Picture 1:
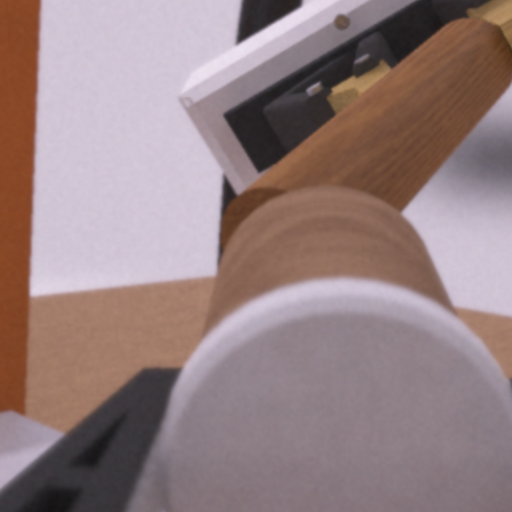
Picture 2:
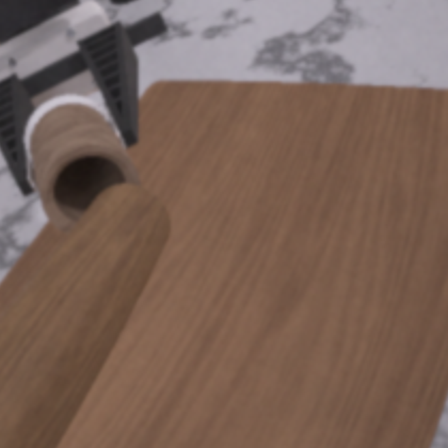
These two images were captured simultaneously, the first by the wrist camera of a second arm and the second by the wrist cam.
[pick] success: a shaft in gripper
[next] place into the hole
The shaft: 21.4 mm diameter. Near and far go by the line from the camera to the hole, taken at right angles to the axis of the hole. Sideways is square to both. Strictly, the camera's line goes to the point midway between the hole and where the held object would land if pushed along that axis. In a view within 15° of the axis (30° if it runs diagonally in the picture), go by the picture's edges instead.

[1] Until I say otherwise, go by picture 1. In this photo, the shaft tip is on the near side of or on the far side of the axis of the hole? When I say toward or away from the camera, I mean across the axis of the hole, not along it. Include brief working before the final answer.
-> Picture 1: leading end at (279, 249), hole at (325, 293)
Picture 2: leading end at (130, 222), hole at (91, 193)
Let g be the gap along the axis, d the offset away from picture 1's camera, and s the offset to the right in picture 1
s ≈ -6.6 mm
In picture 1 it looks 7.4 mm out along the axis: 0.34 g - 0.94 d - 0.07 s = 7.4
In picture 2 it looks 10.6 mm out along the axis: 0.46 g + 0.88 d + 0.06 s = 10.6
Solving: g = 22.5 mm, d = 0.7 mm
So: Far side

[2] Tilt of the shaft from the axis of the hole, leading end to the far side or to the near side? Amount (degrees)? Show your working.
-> Leading end at (279, 249)
50 mm back along its center line: (396, 135)
If it were straight, that would be at (282, 178)
The difference has a component of 46.2 px to the near side
At about 4.85 px/mm, that's 46.2 / 4.85 = 9.5 mm
Its rear end leans asin(9.5 / 50) = 11° that way, so its leading end points to the far side
So: Far side, 11°

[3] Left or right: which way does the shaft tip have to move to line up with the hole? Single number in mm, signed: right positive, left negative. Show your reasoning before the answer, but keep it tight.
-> Leading end at (279, 249), hole at (325, 293)
Gap along the axis ≈ 22.4 mm
Pushed straight in, it lands at (276, 299)
Its miss has a component of 49.0 px left
Scale that way ≈ 7.47 px/mm
Offset = 49.0 / 7.47 = 6.6 mm
So: 6.6

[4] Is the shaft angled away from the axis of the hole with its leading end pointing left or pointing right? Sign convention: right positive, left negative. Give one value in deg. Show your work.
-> Leading end at (279, 249)
50 mm back along its center line: (396, 135)
If it were straight, that would be at (282, 178)
The difference has a component of 113.3 px right
At about 4.95 px/mm, that's 113.3 / 4.95 = 22.9 mm
Its rear end leans asin(22.9 / 50) = 27° that way, so its leading end points left
So: -27
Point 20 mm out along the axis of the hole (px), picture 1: (321, 249)
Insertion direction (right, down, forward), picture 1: [-0.01, 0.16, -0.99]
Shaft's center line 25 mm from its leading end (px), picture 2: (97, 274)
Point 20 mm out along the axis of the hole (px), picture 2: (104, 226)
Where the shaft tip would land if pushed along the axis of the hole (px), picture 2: (112, 185)
